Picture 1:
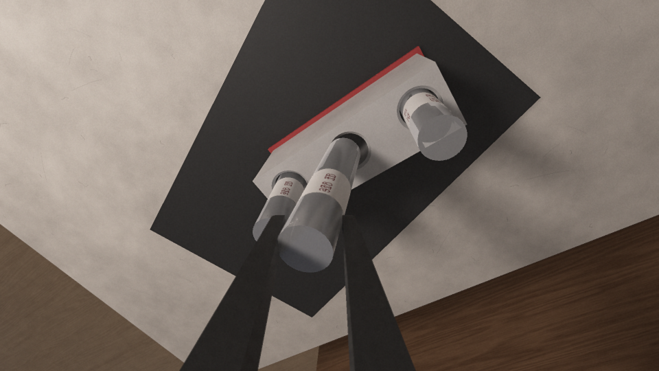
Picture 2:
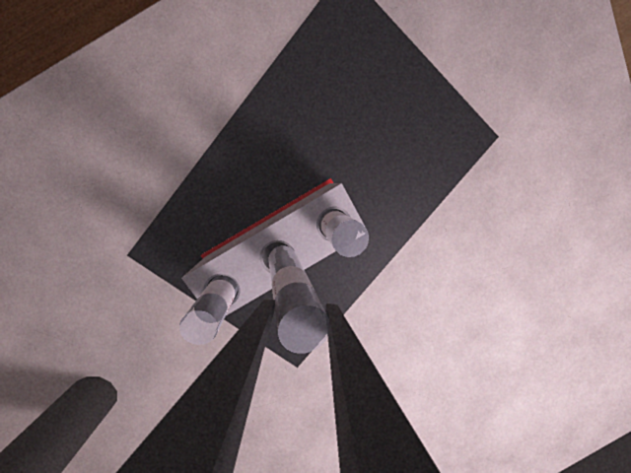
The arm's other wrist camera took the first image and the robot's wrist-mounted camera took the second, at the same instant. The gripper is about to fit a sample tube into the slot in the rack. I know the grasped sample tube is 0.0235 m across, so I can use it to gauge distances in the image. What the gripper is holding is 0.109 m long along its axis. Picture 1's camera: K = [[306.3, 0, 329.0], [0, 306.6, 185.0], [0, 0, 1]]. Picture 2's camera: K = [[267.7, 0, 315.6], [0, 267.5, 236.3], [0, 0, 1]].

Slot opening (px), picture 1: [350, 151]
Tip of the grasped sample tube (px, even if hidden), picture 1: [344, 153]
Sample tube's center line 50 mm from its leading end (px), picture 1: [331, 184]
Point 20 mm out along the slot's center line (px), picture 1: [349, 162]
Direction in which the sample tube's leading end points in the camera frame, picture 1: [0.19, -0.45, 0.87]
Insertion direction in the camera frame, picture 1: [0.08, -0.46, 0.88]
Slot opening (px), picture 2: [277, 257]
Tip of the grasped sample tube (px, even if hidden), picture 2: [282, 259]
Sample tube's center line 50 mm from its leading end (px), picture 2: [289, 281]
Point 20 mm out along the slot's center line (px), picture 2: [276, 264]
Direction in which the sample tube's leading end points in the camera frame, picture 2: [-0.21, -0.21, 0.96]
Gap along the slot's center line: 3.6 mm
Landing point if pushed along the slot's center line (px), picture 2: [282, 258]
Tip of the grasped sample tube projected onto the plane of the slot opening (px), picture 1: [344, 151]
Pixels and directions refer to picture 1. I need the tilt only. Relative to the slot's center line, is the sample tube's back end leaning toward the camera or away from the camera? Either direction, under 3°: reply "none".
none
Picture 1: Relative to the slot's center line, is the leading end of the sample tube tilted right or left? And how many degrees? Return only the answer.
Right, 6.2°
